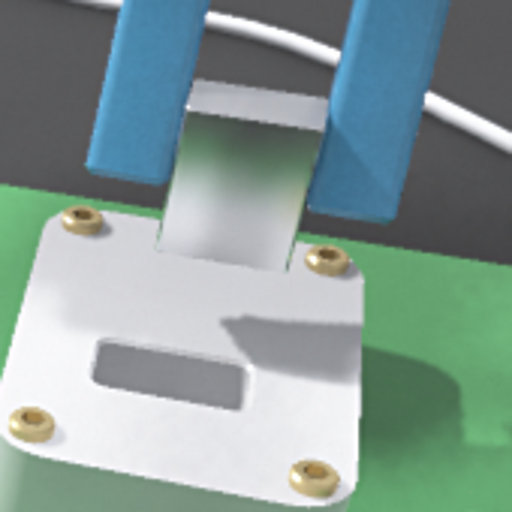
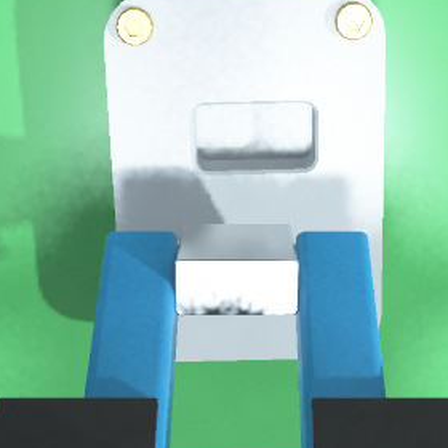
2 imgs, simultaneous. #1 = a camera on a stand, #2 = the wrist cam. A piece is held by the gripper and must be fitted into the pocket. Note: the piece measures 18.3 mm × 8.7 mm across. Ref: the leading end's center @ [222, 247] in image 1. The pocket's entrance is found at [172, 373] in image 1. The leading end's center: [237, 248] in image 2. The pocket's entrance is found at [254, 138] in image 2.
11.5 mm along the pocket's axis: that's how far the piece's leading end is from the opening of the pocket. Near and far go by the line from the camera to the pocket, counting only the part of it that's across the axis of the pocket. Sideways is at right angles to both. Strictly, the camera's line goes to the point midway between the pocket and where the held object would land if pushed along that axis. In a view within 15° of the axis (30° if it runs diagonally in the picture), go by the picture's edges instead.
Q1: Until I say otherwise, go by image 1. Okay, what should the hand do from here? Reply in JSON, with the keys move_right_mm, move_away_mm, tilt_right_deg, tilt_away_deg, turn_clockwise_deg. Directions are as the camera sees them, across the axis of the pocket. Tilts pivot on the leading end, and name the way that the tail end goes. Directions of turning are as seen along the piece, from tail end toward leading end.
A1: {"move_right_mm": -2.6, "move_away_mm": -16.8, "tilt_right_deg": 0, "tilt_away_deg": 2, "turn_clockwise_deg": -1}
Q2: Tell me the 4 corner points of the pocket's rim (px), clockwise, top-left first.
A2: [100, 337], [252, 364], [247, 410], [91, 382]
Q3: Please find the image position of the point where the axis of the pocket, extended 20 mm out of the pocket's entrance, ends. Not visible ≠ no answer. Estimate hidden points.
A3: [201, 252]
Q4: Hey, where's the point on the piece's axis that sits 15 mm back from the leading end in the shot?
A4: [244, 156]
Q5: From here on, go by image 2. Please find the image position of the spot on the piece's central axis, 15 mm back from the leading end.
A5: [236, 272]
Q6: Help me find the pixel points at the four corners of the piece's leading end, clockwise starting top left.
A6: [182, 223], [291, 223], [291, 273], [183, 273]
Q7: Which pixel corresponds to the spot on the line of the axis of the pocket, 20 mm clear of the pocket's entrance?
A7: [255, 161]
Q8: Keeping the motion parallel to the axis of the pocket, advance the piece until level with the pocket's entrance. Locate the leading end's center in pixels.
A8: [237, 230]
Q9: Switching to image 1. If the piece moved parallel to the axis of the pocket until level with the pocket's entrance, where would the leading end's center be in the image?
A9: [206, 314]
